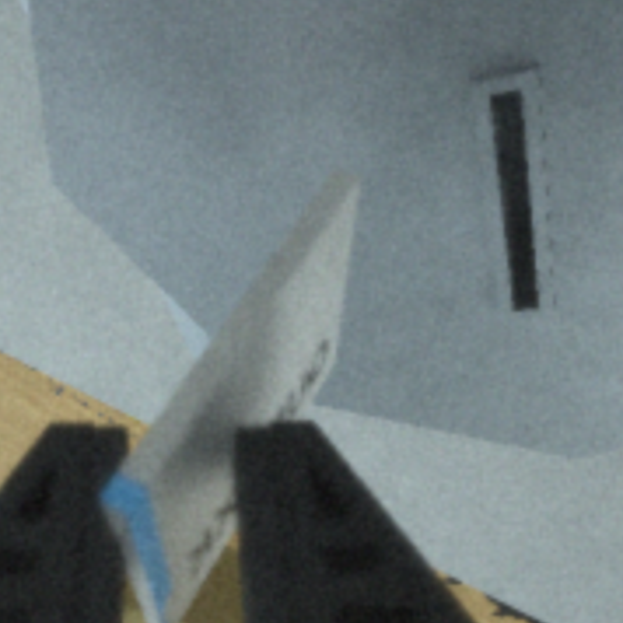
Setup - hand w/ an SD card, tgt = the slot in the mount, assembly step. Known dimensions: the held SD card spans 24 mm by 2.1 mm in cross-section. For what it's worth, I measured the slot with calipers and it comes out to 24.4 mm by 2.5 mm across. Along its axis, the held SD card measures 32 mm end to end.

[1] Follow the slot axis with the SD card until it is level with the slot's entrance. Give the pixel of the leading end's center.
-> (352, 197)
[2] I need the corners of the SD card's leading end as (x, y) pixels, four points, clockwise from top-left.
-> (336, 166), (361, 174), (335, 363), (316, 355)
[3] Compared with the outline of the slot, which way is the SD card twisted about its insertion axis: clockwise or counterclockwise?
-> It's twisted clockwise.
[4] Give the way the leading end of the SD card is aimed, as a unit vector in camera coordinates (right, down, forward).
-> [0.51, -0.74, 0.44]
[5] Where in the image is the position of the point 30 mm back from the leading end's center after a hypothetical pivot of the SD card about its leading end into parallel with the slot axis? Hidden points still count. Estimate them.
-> (272, 575)
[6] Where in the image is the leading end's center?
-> (335, 278)
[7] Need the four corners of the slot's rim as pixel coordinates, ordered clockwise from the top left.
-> (489, 95), (521, 88), (539, 309), (513, 311)
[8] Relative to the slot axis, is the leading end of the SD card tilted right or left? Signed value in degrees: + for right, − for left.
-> +17
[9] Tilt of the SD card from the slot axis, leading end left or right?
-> right
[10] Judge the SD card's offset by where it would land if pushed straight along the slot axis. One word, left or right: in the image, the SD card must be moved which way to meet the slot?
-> right
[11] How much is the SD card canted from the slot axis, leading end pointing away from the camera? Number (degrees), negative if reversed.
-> -6
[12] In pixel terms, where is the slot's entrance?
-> (516, 212)
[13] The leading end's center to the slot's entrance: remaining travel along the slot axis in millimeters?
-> 12.4 mm
